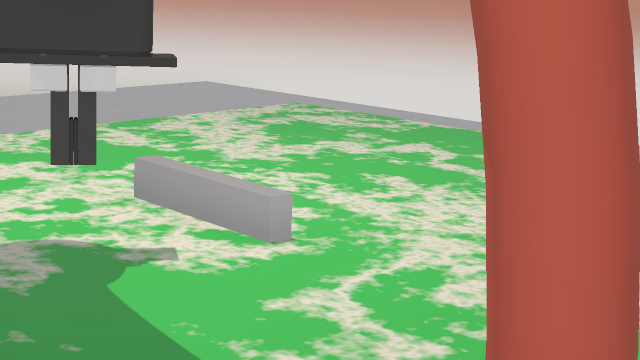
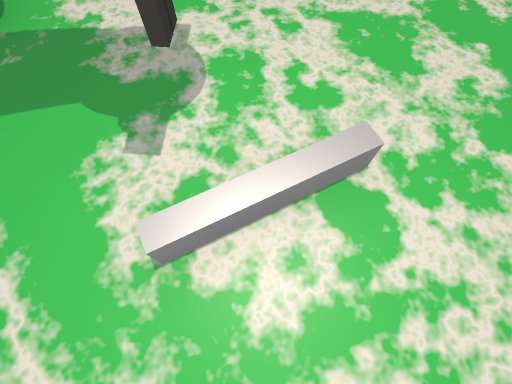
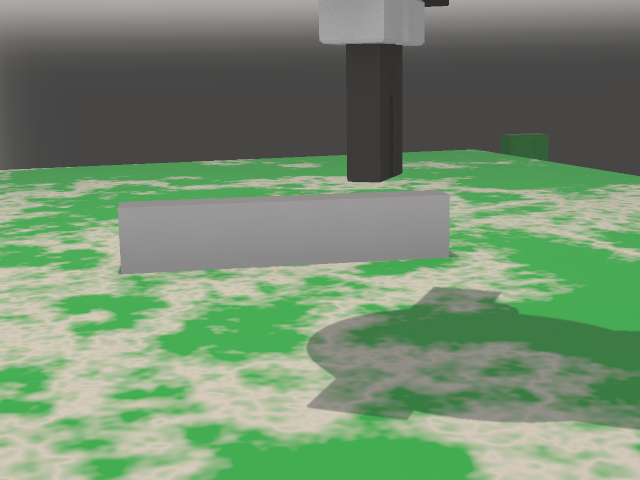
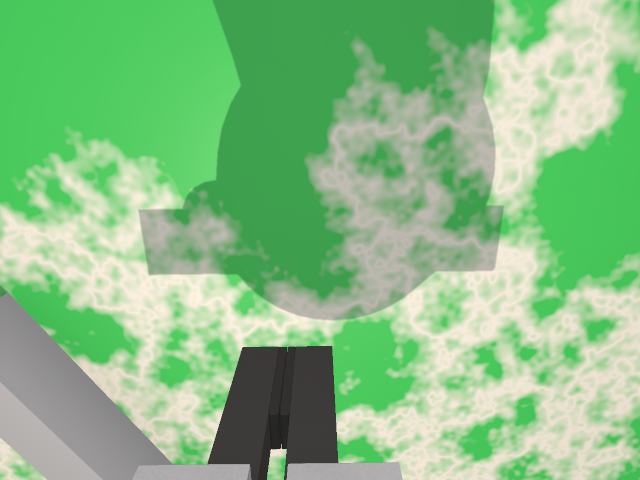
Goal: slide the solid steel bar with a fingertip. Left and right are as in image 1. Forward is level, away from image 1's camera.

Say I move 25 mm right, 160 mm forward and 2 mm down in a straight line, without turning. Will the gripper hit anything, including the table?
No.
